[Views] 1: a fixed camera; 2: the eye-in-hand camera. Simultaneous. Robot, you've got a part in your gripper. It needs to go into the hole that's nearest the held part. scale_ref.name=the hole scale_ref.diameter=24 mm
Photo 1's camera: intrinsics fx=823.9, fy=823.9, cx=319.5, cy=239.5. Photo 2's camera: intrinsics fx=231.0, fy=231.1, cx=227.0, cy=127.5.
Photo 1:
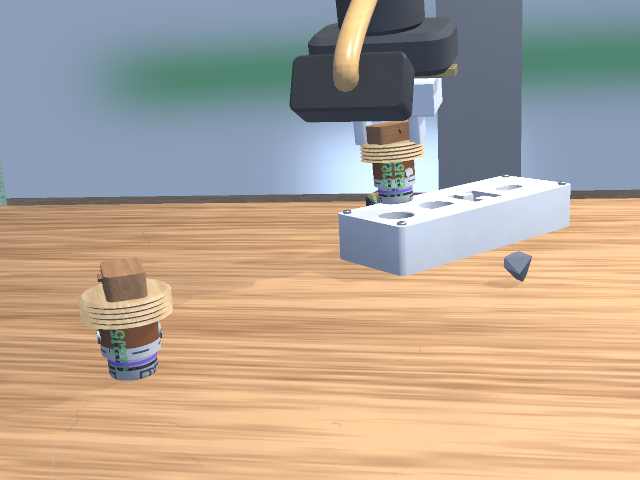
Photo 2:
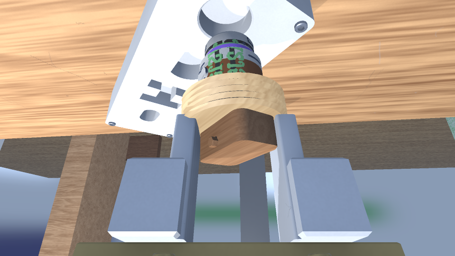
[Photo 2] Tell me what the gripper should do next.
Swing the part's tail end 3° left, pivoting on its tip. Move the part 2 mm left and 9 mm toward the camera. Then push it straight in.
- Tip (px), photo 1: [396, 200]
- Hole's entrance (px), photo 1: [396, 214]
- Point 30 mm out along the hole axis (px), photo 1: [394, 170]
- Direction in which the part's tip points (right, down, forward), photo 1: [0.10, 0.97, 0.23]
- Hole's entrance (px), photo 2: [225, 21]
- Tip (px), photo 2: [229, 49]
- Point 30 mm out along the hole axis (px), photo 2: [225, 76]
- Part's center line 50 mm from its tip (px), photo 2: [236, 148]
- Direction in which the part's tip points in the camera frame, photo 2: [-0.05, -0.92, 0.39]
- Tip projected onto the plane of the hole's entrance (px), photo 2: [229, 36]
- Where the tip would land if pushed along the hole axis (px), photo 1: [396, 211]

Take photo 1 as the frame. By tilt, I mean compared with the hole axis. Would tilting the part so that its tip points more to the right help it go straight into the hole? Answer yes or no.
no

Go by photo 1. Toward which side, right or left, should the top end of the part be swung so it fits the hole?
right
